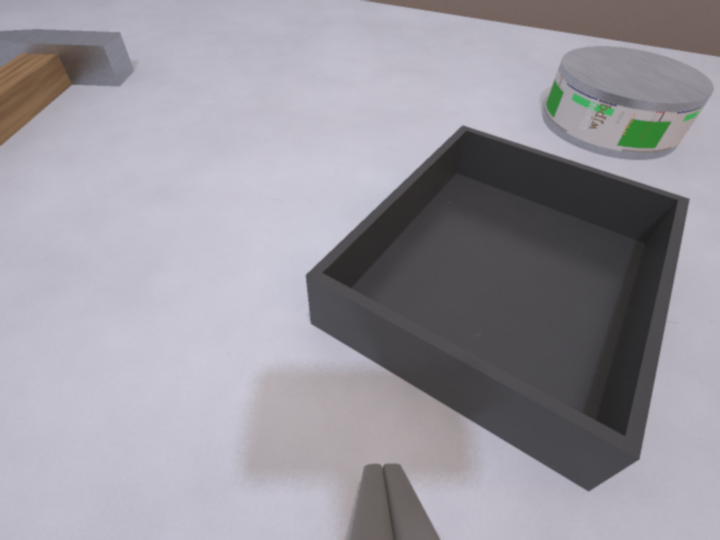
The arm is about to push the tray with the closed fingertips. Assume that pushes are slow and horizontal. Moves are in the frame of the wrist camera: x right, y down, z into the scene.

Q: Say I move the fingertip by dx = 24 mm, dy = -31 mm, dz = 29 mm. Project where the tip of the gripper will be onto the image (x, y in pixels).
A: (449, 336)

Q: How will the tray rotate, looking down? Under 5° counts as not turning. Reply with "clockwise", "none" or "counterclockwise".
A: none

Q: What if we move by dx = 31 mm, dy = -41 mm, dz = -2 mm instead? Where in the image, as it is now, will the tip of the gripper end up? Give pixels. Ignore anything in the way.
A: (505, 318)

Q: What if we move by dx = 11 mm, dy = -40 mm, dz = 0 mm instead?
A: (424, 321)

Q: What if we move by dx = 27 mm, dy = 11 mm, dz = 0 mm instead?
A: (485, 513)
